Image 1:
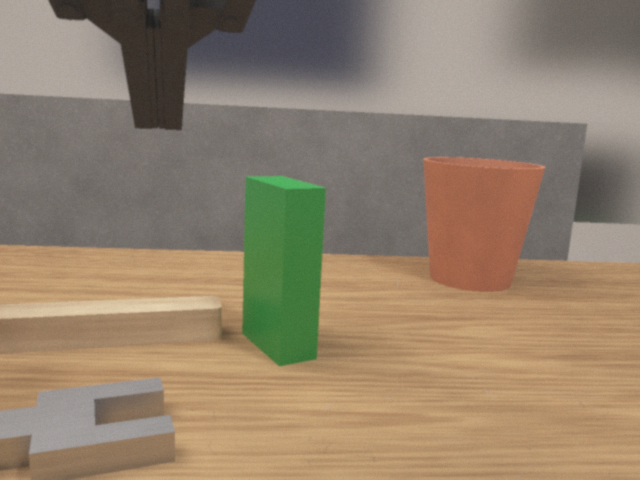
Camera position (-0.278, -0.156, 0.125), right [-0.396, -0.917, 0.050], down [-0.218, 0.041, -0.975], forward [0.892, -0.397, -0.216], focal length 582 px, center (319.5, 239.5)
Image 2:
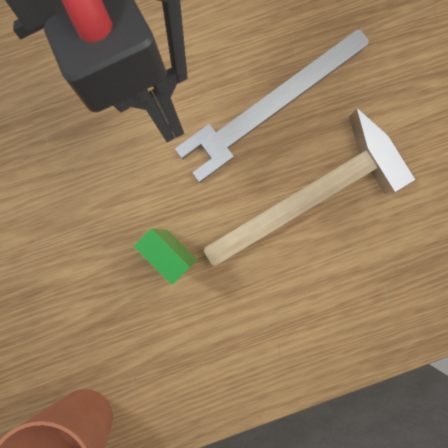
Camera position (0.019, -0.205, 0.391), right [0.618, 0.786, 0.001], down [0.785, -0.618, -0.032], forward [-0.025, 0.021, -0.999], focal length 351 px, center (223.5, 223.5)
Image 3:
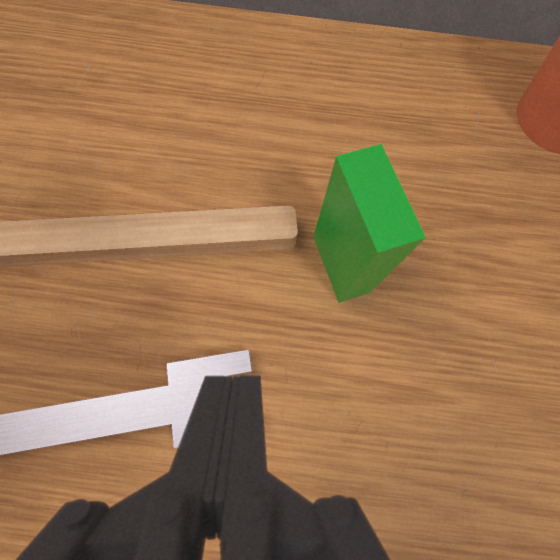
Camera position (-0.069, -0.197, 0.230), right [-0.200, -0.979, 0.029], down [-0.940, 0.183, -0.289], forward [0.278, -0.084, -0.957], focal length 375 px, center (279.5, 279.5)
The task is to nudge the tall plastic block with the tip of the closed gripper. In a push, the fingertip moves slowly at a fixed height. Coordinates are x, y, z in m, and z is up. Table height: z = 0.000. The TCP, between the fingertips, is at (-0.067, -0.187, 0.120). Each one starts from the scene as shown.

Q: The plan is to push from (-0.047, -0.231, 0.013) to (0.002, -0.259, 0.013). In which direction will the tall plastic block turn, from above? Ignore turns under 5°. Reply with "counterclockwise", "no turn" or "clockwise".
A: counterclockwise

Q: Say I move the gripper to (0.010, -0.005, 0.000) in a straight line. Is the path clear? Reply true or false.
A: false

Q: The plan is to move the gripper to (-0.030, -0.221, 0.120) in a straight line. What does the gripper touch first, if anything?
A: Nothing
